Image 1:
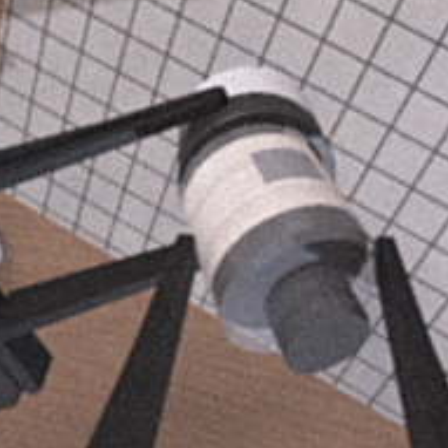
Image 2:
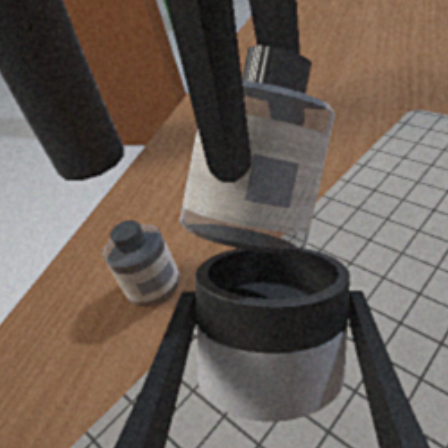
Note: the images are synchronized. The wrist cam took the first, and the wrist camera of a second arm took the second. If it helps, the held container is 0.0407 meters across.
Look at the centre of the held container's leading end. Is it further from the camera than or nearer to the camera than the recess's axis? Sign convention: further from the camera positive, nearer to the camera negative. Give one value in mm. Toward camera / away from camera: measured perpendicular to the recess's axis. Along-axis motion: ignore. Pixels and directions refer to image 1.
-9.4
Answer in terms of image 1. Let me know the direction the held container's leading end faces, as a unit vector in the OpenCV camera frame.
[-0.37, -0.52, 0.77]
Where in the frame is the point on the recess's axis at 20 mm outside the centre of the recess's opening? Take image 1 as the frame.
(266, 220)
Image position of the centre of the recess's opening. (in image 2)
(273, 270)
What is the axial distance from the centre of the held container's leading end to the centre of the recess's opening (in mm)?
11.5 mm
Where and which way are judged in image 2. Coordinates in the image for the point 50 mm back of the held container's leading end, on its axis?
(274, 81)
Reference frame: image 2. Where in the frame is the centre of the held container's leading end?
(242, 237)
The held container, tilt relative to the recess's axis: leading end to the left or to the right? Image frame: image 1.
Left
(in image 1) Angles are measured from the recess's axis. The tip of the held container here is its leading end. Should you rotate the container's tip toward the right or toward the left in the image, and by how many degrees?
Toward the right, 11°
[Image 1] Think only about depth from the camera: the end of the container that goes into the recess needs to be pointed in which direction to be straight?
Away from the camera
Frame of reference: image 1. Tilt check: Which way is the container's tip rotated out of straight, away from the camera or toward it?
The tip is rotated 9° toward the camera.
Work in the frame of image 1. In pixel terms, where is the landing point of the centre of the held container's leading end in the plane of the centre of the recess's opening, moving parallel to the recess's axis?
(244, 159)
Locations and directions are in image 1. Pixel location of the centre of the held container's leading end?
(247, 179)
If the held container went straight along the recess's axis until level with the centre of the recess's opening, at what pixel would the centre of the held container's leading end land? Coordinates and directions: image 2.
(243, 271)
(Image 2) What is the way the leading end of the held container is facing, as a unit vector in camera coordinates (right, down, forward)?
[-0.21, 0.98, 0.07]
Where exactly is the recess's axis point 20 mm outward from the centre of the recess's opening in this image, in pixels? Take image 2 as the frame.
(274, 211)
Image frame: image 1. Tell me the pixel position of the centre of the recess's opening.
(258, 183)
